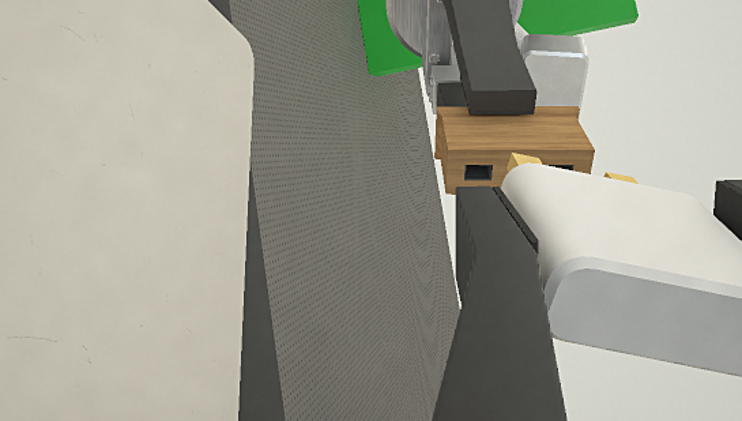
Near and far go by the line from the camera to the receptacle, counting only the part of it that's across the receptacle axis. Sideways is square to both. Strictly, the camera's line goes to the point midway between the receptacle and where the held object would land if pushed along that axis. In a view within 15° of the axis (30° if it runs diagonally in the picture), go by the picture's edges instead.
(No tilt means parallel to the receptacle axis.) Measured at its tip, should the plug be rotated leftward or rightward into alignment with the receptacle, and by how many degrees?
Rightward, 5°

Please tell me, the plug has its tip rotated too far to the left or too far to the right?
Too far to the left.

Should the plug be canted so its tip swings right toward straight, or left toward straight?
Right

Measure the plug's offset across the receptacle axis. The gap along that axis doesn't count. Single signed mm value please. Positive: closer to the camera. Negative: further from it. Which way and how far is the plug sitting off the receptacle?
14

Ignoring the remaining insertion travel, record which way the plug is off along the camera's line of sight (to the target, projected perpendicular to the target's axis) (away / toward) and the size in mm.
Toward, 14 mm

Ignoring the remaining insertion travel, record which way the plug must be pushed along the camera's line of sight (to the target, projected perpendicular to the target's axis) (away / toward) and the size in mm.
Away, 14 mm

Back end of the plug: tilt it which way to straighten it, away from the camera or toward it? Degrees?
Away from the camera, 8°

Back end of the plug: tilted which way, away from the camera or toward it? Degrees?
Toward the camera, 8°

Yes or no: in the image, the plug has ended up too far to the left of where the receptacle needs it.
No

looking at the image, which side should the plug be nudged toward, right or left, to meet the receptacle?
left

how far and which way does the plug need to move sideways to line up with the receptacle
12 mm left

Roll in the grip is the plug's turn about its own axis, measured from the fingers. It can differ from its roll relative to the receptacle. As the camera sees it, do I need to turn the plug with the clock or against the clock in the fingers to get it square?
against

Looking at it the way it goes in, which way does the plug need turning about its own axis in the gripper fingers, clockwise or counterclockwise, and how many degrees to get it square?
13° counterclockwise

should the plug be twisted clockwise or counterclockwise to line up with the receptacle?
counterclockwise
